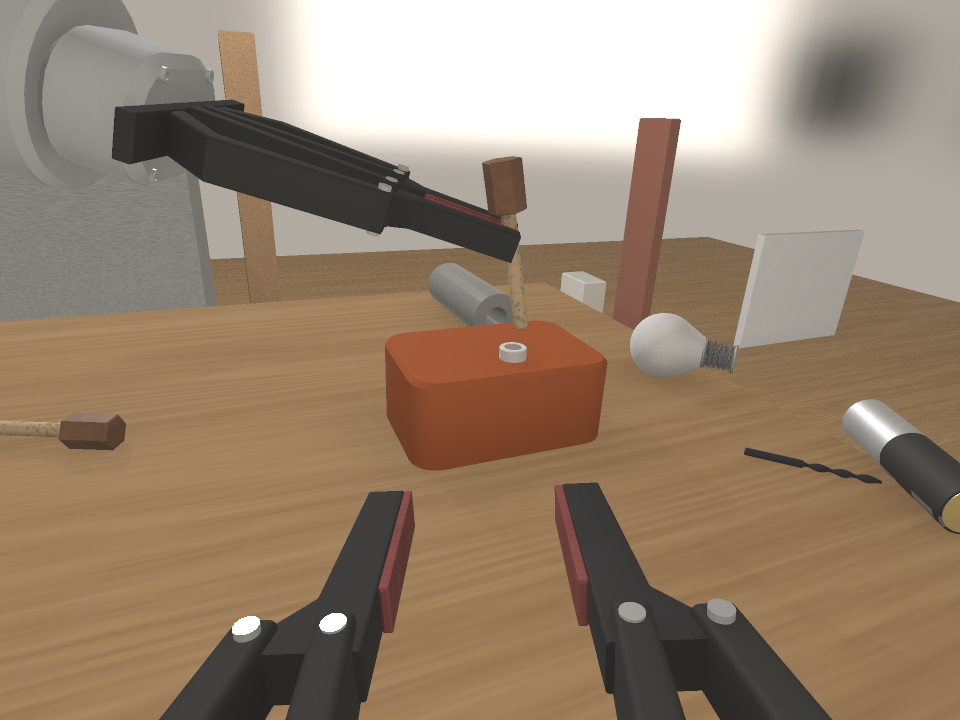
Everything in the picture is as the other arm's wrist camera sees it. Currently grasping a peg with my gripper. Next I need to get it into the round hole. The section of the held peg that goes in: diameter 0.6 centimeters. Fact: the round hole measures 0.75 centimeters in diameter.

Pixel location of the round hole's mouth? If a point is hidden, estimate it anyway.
x=513, y=346
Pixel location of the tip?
x=521, y=327
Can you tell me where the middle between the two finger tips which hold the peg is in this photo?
x=514, y=241
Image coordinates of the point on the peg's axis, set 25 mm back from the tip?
x=514, y=270
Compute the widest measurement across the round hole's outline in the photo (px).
17
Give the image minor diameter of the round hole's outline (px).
6
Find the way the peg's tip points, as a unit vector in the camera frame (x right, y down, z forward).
[0.14, 0.89, 0.43]
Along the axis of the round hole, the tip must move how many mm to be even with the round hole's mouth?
9 mm
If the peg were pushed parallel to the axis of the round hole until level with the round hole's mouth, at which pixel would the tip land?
x=519, y=346
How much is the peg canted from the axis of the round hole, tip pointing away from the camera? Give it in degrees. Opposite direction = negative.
4
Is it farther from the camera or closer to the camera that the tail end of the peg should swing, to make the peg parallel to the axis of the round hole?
Farther
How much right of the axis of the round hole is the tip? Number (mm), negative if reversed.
3
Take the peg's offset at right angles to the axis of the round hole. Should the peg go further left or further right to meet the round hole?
left
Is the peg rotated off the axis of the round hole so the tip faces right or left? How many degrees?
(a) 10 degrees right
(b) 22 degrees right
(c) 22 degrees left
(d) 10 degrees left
a
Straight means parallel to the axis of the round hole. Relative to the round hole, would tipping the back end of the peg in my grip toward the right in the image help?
Yes
